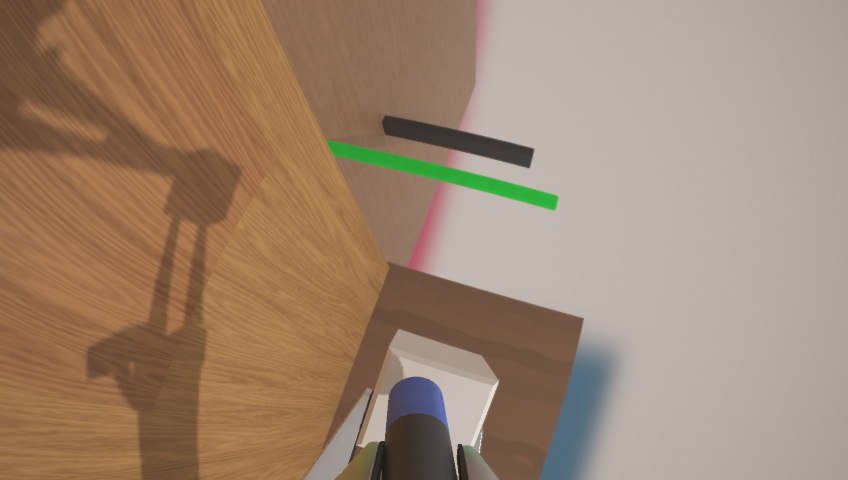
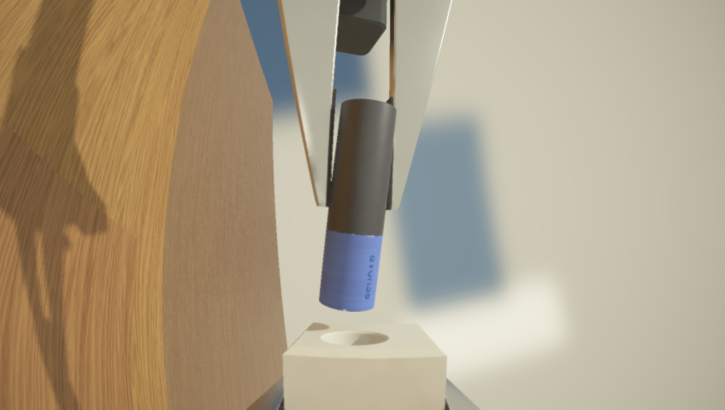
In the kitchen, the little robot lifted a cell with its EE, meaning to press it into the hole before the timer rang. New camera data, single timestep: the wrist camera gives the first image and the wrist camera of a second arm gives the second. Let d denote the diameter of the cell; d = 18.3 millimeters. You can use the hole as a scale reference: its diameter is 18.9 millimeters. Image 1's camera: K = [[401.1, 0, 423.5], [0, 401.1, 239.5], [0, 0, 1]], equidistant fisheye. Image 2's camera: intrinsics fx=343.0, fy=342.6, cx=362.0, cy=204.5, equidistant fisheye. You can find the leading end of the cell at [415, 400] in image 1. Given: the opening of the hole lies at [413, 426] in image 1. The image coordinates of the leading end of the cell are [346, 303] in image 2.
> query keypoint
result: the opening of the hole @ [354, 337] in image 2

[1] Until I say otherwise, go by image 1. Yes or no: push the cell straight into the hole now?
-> No. Swing the cell's tail end 4° left and 11° towards the camera, pivoting on its tip. Move the cell 13.3 mm away from the camera. Then guide it straight in.
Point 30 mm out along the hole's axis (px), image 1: [410, 462]
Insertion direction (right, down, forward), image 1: [0.01, 0.09, 1.00]
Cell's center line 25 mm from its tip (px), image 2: [354, 228]
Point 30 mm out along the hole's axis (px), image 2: [355, 236]
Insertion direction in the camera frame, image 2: [-0.01, 0.99, -0.17]
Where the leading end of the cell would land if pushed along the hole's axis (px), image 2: [346, 329]
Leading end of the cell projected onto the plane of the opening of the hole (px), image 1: [416, 392]
